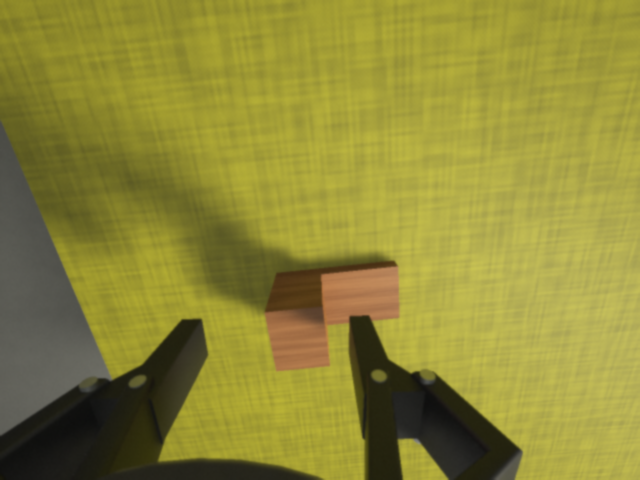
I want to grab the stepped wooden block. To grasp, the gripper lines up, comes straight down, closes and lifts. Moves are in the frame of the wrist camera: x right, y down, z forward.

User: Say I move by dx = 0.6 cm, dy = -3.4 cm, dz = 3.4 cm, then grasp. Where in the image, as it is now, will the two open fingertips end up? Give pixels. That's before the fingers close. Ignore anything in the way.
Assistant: (239, 257) and (352, 255)

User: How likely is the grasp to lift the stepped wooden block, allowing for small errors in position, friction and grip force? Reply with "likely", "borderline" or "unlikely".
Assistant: unlikely
